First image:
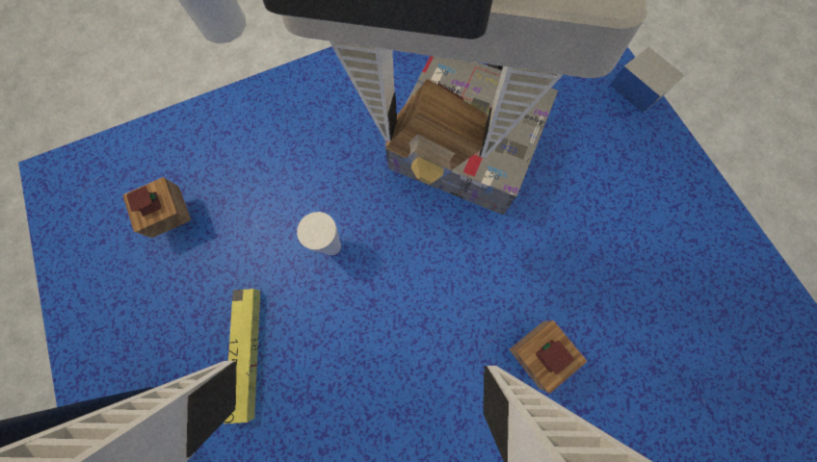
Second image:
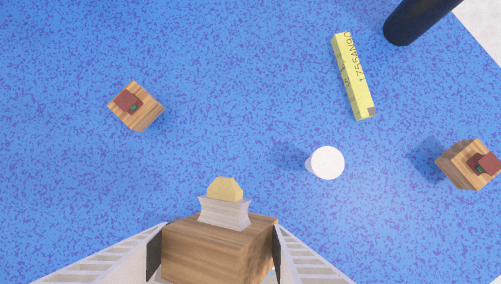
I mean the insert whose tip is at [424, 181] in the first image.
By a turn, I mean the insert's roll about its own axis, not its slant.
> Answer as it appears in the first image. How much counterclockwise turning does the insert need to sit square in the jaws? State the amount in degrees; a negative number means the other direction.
+29
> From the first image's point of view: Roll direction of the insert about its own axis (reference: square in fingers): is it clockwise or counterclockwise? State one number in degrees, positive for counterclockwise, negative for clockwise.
-29
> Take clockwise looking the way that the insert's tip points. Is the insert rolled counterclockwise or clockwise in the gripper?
counterclockwise
